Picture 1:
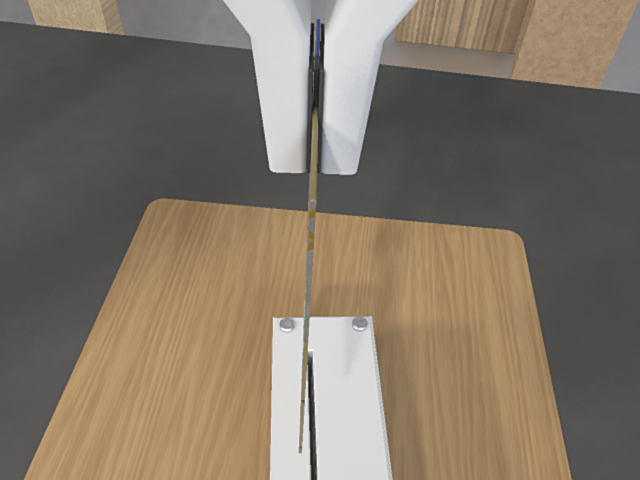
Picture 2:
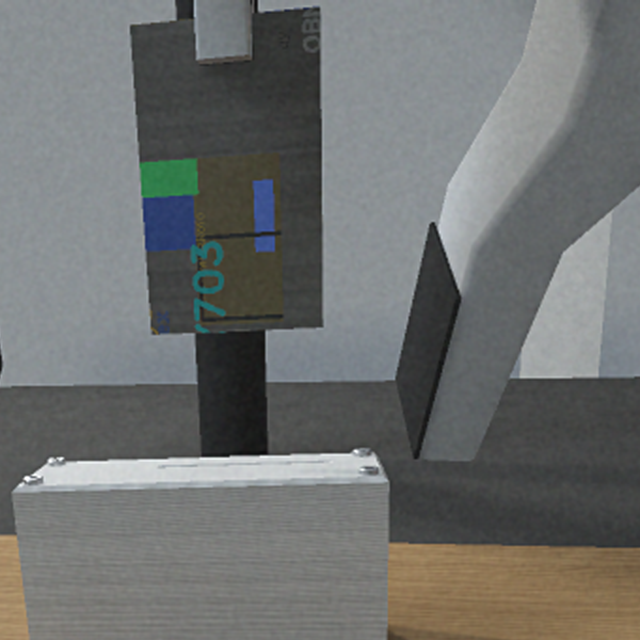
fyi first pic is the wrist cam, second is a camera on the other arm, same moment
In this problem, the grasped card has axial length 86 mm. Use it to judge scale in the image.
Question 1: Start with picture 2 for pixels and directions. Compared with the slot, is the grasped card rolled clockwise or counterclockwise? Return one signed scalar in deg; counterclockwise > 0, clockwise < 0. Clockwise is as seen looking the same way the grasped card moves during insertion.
-3
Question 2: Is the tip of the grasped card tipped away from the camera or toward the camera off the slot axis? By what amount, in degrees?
away, 1 degree
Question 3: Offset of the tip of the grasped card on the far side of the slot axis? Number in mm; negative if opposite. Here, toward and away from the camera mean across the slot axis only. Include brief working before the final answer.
Picture 2: tip at (236, 331), slot at (243, 463)
Picture 1: tip at (303, 359), slot at (312, 420)
Let g be the gap along the axis, d the offset away from picture 2's camera, and s the offset to the right in picture 2
s ≈ -0.8 mm
In picture 2 it looks 41.3 mm out along the axis: 0.98 g + 0.2 d = 41.3
In picture 1 it looks -3.3 mm across the axis (right is positive): -0.99 d - 0.14 s = -3.3
Solving: g = 41.4 mm, d = 3.4 mm
=> 3.4
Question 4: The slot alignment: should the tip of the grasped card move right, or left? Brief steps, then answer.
Tip at (236, 331), slot at (243, 463)
Gap along the axis ≈ 41.4 mm
Pushed straight in, it lands at (241, 461)
Its miss has a component of 2.5 px left
Scale that way ≈ 3.08 px/mm
Offset = 2.5 / 3.08 = 0.8 mm
=> right
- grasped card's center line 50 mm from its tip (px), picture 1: (309, 237)
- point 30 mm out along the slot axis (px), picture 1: (314, 376)
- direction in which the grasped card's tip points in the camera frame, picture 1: [-0.05, 0.68, 0.73]
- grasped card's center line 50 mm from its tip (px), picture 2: (229, 156)
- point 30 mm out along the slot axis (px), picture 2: (240, 369)
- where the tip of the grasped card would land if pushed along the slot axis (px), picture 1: (302, 423)
